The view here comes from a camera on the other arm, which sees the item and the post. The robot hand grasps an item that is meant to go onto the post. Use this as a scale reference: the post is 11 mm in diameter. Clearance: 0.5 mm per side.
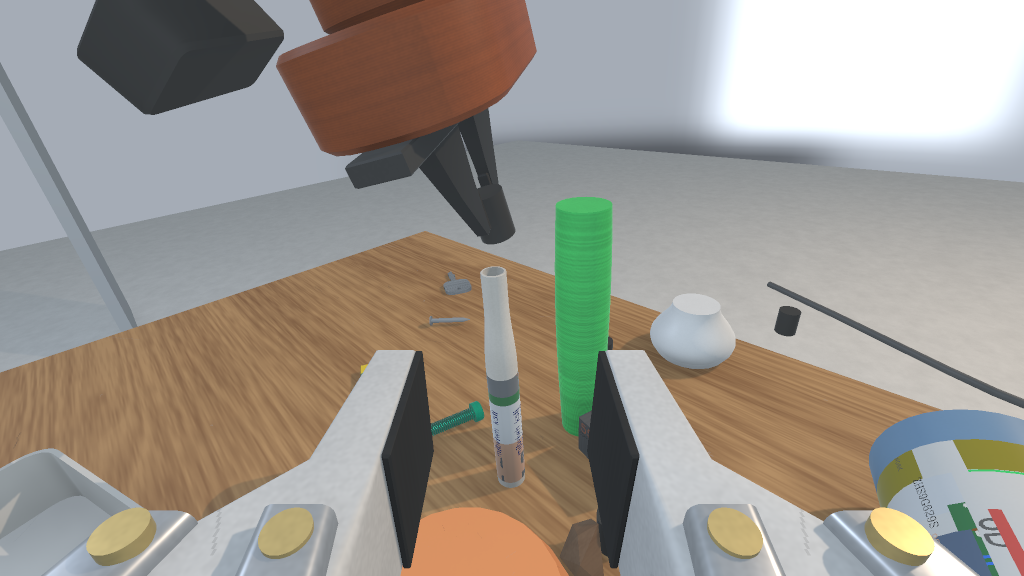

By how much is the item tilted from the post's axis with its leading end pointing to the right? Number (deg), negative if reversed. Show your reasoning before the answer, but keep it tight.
Leading end at (498, 235)
10 mm back along its center line: (491, 213)
If it were straight, that would be at (496, 211)
The difference has a component of 5.8 px to the left
At about 2.51 px/mm, that's 5.8 / 2.51 = 2.3 mm
Its upper end leans asin(2.3 / 10) = 13° that way, so its leading end points to the right
So: 13
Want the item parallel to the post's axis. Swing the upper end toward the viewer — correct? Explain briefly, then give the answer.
Leading end at (498, 235)
10 mm back along its center line: (491, 213)
If it were straight, that would be at (496, 211)
The difference has a component of 0.8 px toward the viewer
At about 0.74 px/mm, that's 0.8 / 0.74 = 1.1 mm
Its upper end leans asin(1.1 / 10) = 6° that way, so its leading end points away from the viewer
So: no
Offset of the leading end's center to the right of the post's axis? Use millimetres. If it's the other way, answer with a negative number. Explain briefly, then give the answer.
Leading end at (498, 235), post at (493, 271)
Gap along the axis ≈ 14.7 mm
Pushed straight on, it lands at (501, 268)
Its miss has a component of 8.4 px to the right
Scale that way ≈ 2.37 px/mm
Offset = 8.4 / 2.37 = 3.5 mm
So: 3.5
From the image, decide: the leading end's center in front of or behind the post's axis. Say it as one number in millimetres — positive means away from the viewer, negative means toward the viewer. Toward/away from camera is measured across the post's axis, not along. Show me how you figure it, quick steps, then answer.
Leading end at (498, 235), post at (493, 271)
Gap along the axis ≈ 14.7 mm
Pushed straight on, it lands at (501, 268)
Its miss has a component of 2.6 px away from the viewer
Scale that way ≈ 0.98 px/mm
Offset = 2.6 / 0.98 = 2.7 mm
So: 2.7
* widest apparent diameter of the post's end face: 26 px
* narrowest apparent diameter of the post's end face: 11 px
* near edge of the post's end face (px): (493, 277)
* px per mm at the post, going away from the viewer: 1.0
